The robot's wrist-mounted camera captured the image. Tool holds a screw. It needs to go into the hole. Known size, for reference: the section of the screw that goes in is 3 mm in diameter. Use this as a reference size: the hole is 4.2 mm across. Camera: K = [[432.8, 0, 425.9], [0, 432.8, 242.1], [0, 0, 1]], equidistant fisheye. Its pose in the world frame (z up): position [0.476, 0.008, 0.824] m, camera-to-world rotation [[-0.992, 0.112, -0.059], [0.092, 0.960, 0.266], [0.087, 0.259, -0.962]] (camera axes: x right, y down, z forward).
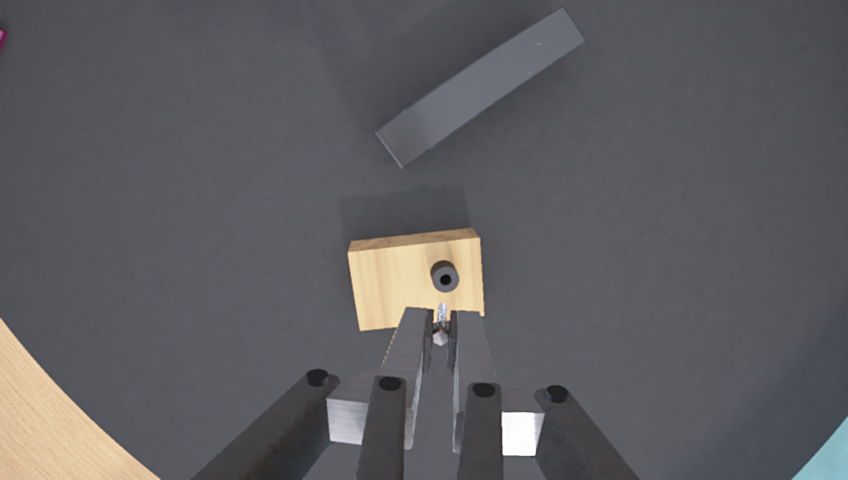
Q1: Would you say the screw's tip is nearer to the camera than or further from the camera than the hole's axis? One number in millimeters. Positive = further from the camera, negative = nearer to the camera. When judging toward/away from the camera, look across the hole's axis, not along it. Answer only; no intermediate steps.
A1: 2.3

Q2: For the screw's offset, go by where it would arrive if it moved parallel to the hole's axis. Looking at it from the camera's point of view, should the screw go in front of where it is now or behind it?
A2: front

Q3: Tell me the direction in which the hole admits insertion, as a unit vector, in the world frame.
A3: [0.00, 0.00, -1.00]

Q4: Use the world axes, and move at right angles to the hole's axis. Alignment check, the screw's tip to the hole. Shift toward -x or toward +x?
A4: -x

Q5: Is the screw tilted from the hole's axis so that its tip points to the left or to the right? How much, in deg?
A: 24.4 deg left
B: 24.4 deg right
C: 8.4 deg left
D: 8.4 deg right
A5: D

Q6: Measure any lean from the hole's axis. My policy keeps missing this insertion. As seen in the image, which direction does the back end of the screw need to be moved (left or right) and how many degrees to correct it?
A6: Right, 8.4 degrees

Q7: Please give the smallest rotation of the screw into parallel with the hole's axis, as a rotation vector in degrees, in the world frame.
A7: [0, -9, 0]
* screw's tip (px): [442, 306]
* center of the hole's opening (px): [445, 280]
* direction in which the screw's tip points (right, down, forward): [0.06, -0.27, 0.96]
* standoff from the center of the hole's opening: 16.2 mm
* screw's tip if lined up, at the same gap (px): [452, 296]
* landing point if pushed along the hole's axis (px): [437, 289]
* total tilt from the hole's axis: 8.6 deg
